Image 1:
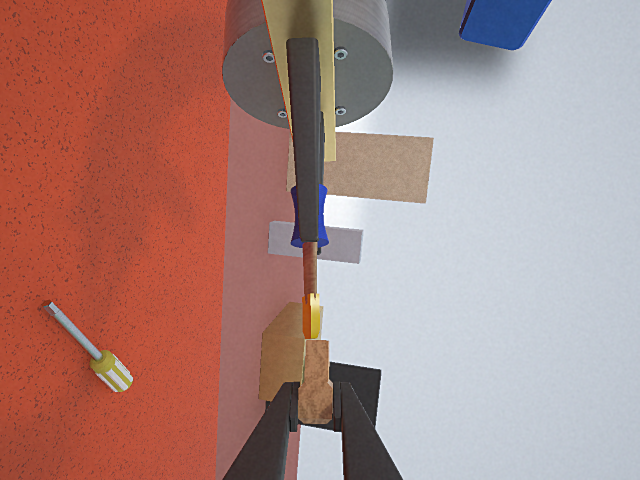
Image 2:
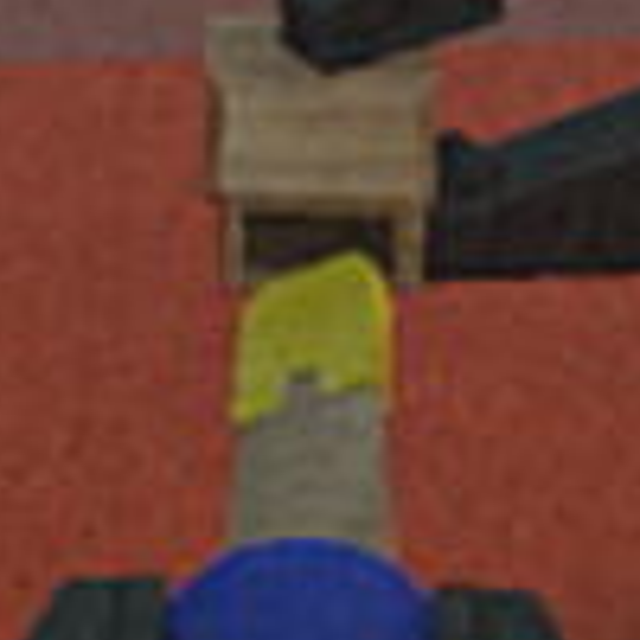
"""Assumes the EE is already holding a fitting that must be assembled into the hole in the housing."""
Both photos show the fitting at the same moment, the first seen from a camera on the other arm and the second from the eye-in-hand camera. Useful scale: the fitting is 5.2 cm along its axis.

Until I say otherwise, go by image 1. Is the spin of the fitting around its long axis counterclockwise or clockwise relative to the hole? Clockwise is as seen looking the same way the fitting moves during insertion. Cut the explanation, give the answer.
Counterclockwise
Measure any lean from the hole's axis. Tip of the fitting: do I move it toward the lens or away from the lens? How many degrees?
Away from the lens, 1.8°
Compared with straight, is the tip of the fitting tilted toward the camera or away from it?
The tip is tilted 1.8° toward the camera.
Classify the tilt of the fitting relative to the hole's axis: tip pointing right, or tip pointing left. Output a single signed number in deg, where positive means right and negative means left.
2.7
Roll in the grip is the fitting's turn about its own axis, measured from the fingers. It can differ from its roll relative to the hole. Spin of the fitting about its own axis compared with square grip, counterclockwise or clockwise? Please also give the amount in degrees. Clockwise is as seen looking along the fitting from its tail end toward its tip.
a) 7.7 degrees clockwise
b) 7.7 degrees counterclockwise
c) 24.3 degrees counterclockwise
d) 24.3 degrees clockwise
c
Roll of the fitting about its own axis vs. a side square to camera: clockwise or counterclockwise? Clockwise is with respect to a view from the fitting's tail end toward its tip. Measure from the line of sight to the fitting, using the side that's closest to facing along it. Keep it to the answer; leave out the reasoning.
Counterclockwise
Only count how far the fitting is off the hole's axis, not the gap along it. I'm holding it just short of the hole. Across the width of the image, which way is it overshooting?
To the left.
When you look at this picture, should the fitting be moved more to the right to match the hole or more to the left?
right
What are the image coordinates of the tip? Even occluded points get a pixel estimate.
(311, 338)
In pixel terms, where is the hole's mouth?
(318, 340)
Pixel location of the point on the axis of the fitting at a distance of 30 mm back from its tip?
(309, 250)
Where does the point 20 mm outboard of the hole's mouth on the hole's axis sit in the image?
(319, 279)
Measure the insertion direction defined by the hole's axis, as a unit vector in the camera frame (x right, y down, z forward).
[-0.02, 0.97, -0.25]
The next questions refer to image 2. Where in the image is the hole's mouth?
(319, 244)
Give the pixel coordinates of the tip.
(319, 281)
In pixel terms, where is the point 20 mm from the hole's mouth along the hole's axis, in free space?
(319, 432)
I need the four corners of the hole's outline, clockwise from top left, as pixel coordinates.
(242, 212), (398, 213), (396, 276), (241, 274)
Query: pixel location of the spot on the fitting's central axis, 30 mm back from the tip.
(300, 617)
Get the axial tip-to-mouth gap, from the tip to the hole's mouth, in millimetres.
0.3 mm
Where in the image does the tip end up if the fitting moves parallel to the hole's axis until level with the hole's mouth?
(319, 278)
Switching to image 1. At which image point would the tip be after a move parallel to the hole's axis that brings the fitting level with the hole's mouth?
(311, 339)
